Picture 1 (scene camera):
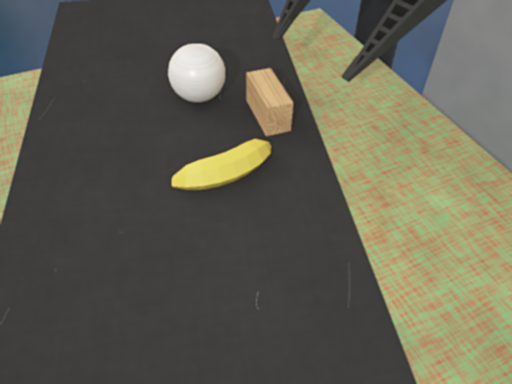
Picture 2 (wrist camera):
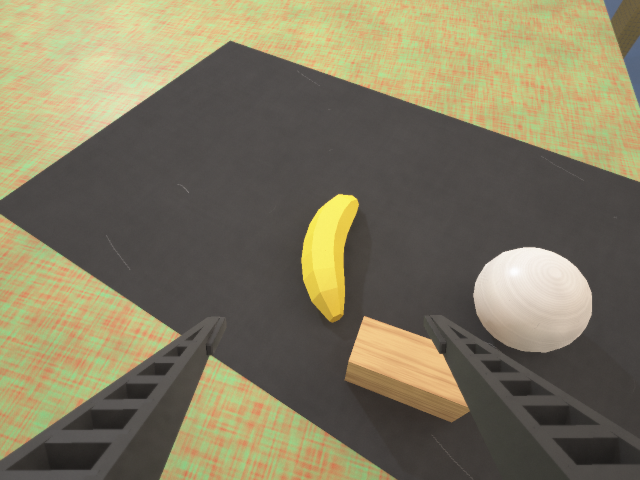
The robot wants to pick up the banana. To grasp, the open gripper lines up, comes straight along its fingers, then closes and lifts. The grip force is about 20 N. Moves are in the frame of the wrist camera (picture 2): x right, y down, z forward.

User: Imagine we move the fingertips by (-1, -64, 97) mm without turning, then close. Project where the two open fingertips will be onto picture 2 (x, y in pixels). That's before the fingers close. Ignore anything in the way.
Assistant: (263, 189) and (381, 188)

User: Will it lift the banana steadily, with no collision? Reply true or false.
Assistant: false

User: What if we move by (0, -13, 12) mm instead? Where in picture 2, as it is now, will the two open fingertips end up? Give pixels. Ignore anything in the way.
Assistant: (233, 285) and (415, 284)

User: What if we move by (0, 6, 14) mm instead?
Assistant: (234, 329) and (414, 327)

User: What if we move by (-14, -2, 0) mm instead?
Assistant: (190, 316) and (387, 315)

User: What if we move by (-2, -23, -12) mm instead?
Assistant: (212, 264) and (426, 263)

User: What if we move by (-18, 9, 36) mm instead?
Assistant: (206, 325) and (365, 324)

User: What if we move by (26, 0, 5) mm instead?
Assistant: (294, 319) and (484, 317)

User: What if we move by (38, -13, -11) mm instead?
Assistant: (326, 291) and (538, 290)

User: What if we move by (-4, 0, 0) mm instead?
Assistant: (215, 321) and (412, 320)
